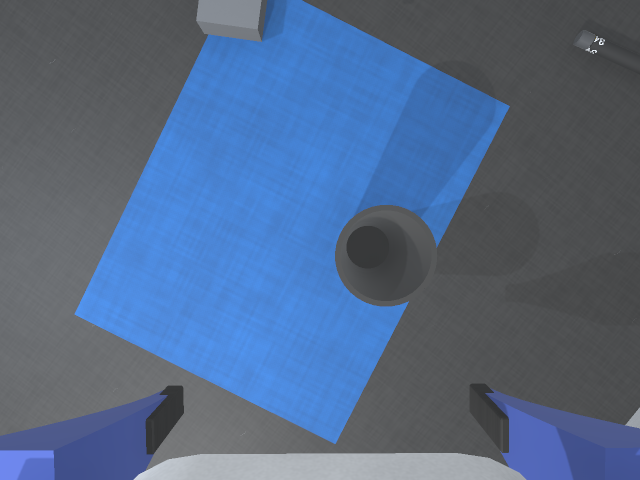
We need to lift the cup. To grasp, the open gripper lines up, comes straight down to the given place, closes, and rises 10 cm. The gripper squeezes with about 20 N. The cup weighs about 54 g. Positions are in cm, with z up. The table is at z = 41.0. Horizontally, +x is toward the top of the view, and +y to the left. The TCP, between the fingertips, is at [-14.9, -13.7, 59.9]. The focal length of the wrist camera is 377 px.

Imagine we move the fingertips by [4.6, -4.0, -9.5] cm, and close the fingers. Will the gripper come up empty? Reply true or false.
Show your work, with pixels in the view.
Open fingertips: [301, 257] and [474, 256]
Their height above the table: 9.4 cm
Way in: clear.
The fingers overlap it by 0.4 cm from their tips.
Width at the pads: 6.2 cm
Once gripped, the pads press on it head-on.
Weight: about 54 g
Center of mass: [374, 250], 0.4 cm horizontally from the middle of where it's gripped
The pads can hold that.
Answer: false

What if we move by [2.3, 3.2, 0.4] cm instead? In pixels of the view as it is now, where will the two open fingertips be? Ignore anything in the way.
[95, 343] and [388, 340]

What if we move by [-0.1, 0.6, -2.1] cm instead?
[187, 379] and [436, 377]
